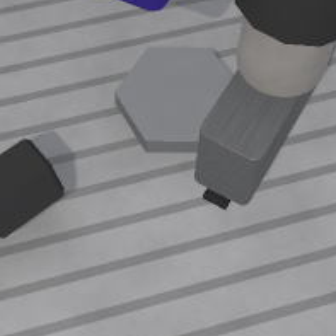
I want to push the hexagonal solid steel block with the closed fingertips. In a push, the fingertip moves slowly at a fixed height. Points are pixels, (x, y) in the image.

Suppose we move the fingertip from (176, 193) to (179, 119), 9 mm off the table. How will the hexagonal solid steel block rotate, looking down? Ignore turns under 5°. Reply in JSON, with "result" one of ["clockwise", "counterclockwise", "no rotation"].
{"result": "no rotation"}
